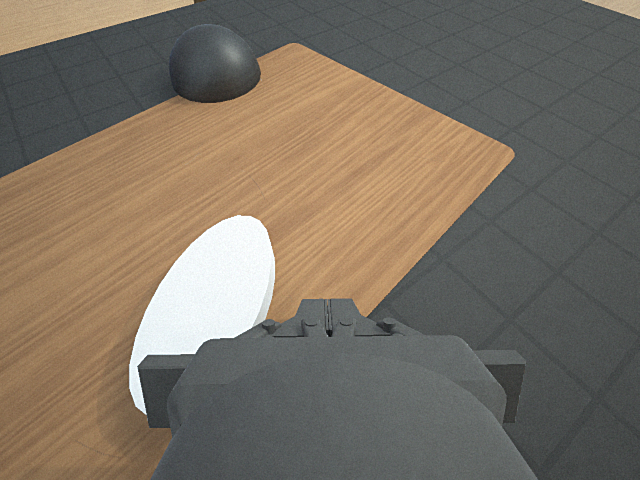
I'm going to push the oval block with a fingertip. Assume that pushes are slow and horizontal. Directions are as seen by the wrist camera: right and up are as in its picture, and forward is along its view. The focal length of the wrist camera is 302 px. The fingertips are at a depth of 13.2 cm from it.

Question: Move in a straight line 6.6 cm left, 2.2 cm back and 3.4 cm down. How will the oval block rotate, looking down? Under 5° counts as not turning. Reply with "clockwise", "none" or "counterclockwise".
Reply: clockwise

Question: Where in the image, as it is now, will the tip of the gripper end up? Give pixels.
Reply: [147, 415]

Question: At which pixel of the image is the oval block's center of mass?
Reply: [213, 303]

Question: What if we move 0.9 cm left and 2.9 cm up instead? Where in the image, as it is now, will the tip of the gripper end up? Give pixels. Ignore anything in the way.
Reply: [306, 242]

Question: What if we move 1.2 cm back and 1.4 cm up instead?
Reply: [327, 279]

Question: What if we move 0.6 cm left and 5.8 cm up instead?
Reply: [313, 176]
